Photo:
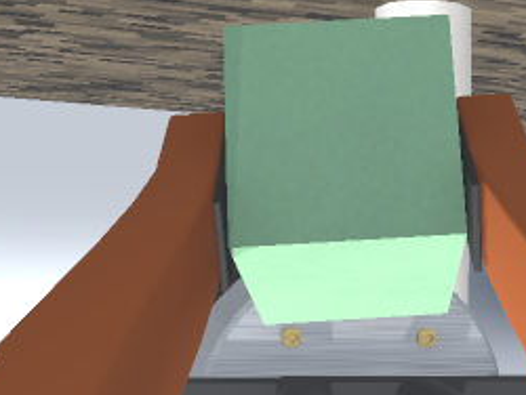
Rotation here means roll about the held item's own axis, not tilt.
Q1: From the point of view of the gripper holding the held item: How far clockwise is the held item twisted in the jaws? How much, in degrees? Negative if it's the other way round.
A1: +0.7
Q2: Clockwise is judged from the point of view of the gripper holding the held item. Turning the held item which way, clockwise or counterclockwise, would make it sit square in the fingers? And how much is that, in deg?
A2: counterclockwise, 0.7°
